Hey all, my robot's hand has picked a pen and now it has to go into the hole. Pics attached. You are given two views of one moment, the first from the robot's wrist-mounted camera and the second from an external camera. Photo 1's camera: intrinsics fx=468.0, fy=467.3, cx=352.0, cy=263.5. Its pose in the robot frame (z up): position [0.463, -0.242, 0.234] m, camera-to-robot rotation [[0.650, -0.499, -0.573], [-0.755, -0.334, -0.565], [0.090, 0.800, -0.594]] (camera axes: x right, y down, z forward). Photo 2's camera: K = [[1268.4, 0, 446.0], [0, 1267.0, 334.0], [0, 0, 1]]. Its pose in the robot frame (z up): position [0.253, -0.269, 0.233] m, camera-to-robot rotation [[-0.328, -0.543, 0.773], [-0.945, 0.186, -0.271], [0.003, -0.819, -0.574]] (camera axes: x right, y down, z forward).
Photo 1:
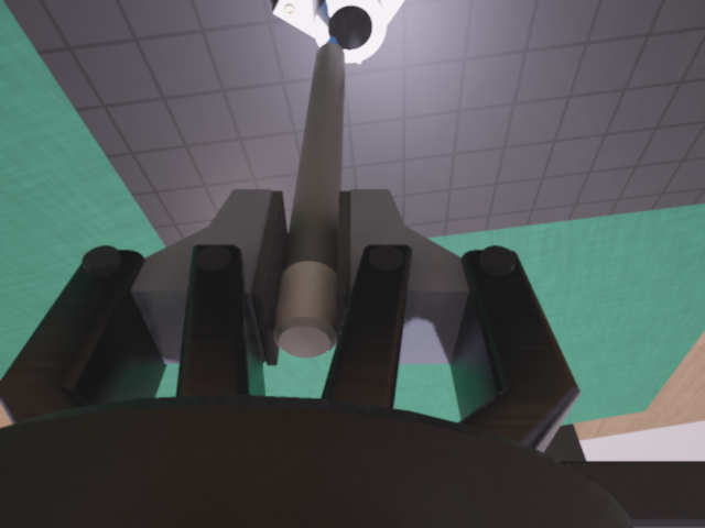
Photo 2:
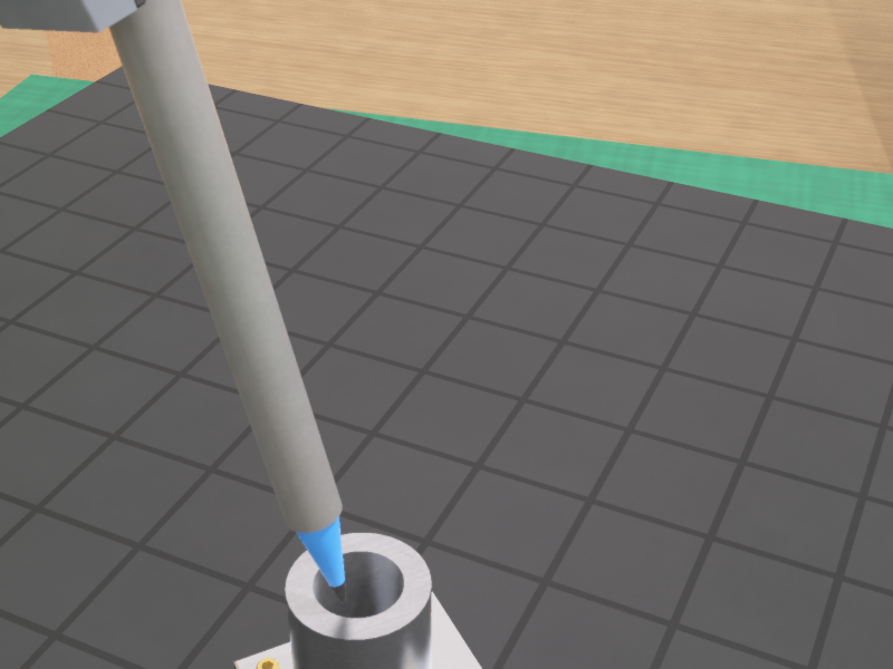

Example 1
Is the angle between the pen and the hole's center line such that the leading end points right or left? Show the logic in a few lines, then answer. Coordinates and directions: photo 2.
Leading end at (343, 602)
50 mm back along its center line: (266, 373)
If it were straight, that would be at (329, 370)
The difference has a component of 63.5 px left
At about 6.68 px/mm, that's 63.5 / 6.68 = 9.5 mm
Its back end leans asin(9.5 / 50) = 11° that way, so its leading end points right
Answer: Right

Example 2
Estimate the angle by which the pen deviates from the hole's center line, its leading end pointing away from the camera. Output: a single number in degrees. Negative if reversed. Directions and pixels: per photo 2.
-2

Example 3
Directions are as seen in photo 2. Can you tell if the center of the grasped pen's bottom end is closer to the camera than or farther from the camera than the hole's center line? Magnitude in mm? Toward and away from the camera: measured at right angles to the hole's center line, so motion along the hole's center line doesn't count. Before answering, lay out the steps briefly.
Photo 2: leading end at (343, 602), hole at (358, 583)
Photo 1: leading end at (332, 36), hole at (350, 28)
Let g be the gap along the axis, d the offset away from photo 2's camera, and s the offset to the right in photo 2
s ≈ -2.7 mm
In photo 2 it looks -2.9 mm out along the axis: 0.69 g + 0.72 d + 0.01 s = -2.9
In photo 1 it looks -6.7 mm across the axis (right is positive): 0.9 d + 0.44 s = -6.7
Solving: g = 2.2 mm, d = -6.1 mm
Answer: Closer, 6.1 mm

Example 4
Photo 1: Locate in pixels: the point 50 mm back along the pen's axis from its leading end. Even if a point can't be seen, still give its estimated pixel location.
(327, 96)

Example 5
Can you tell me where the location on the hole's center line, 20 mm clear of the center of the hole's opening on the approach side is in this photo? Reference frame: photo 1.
(355, 58)

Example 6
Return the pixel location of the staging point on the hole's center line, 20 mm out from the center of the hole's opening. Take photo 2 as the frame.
(354, 500)

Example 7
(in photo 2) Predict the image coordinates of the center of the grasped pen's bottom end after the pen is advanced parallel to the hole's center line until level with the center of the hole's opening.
(344, 610)

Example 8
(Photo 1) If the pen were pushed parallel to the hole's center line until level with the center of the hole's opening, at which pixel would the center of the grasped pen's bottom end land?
(332, 33)

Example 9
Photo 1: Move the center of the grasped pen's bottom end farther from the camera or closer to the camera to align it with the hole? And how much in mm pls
Closer, 0.5 mm

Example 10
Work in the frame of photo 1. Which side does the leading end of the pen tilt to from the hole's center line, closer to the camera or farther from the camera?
Farther
